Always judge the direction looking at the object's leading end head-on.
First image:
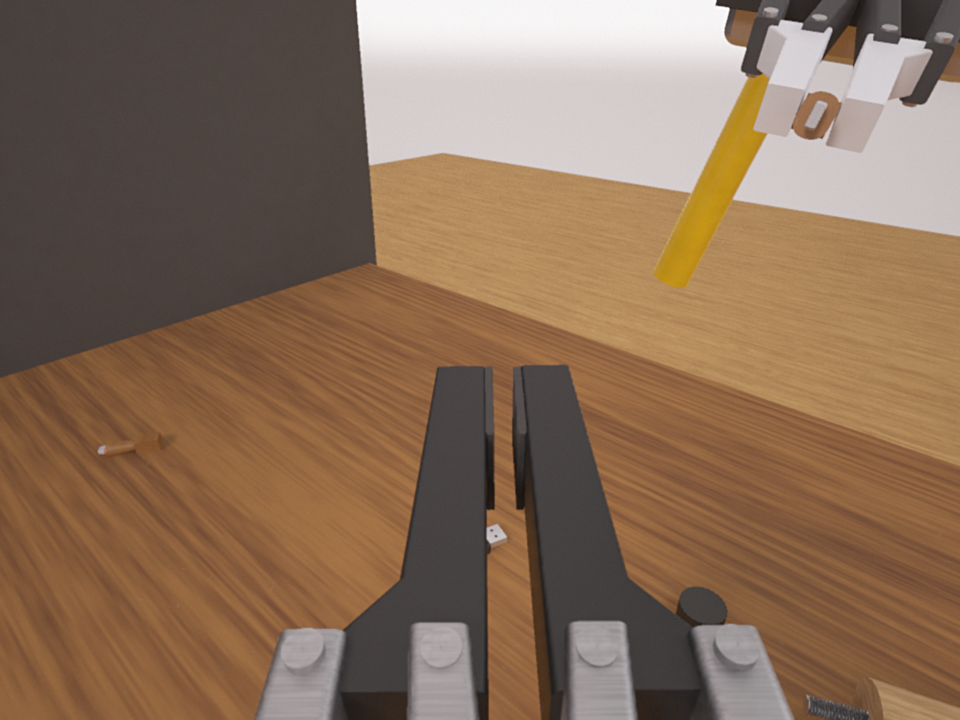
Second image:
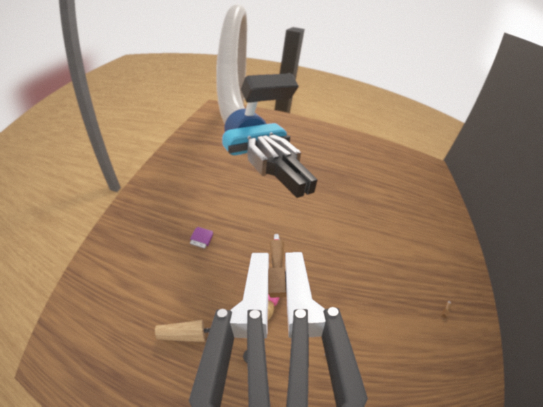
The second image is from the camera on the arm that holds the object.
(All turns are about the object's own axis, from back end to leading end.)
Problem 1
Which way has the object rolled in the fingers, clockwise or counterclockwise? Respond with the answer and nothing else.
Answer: clockwise
